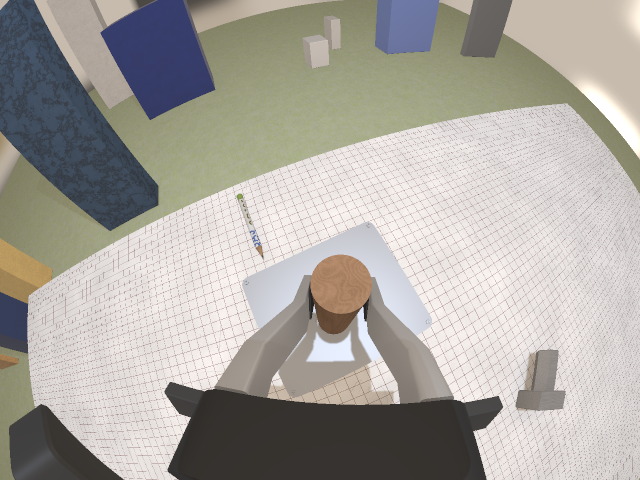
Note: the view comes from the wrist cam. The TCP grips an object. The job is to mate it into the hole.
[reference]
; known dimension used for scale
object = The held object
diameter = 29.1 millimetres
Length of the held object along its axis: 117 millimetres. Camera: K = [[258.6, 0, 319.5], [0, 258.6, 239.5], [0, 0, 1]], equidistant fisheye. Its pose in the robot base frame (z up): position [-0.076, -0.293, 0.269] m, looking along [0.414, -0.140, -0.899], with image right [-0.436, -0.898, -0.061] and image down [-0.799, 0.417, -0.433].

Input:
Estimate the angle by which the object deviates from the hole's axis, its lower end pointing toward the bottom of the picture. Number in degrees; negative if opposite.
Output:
0
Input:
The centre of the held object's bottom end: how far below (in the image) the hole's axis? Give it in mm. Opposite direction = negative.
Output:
1
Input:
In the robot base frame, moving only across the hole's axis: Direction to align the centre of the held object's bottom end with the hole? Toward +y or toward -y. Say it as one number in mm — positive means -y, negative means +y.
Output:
-1
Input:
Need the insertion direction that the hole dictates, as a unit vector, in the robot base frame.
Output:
[0.00, 0.00, -1.00]
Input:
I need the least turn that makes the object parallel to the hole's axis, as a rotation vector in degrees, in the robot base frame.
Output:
[-2, 1, 0]
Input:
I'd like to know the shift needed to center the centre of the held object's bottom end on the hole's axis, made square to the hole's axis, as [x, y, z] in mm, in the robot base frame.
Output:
[1.4, 1.3, 0.0]
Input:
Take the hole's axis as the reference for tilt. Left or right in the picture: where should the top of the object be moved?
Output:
Left
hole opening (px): [332, 318]
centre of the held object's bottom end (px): [333, 318]
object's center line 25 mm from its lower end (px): [334, 314]
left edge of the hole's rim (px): [315, 318]
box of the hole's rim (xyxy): [315, 302, 348, 334]
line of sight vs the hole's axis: 8 deg
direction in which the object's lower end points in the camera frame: [0.02, 0.43, 0.90]
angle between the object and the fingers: 48 deg
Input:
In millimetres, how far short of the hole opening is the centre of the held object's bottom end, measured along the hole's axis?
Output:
Hard to tell from nearly end-on: roughly 0 to 20 mm. A side view would help.
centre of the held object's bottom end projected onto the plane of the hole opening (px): [334, 318]
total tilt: 2 deg
